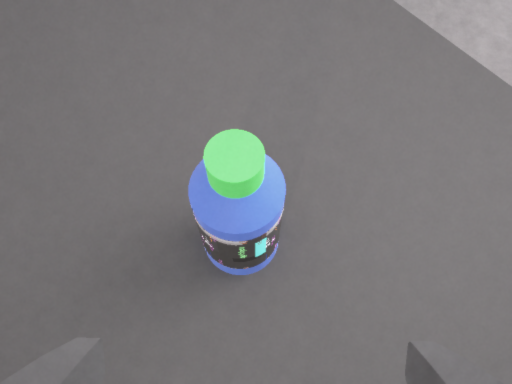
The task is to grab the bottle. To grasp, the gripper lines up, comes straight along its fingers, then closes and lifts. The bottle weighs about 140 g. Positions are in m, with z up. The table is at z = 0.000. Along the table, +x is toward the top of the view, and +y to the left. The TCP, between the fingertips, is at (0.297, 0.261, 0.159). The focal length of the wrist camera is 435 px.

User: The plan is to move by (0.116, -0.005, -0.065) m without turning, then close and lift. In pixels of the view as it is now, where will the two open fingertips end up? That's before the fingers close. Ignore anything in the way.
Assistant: (185, 130) and (342, 131)

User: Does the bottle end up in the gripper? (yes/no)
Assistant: yes

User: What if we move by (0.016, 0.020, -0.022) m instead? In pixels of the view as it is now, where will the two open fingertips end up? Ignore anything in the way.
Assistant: (72, 309) and (318, 312)

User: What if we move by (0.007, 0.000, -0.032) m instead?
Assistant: (136, 341) and (374, 343)
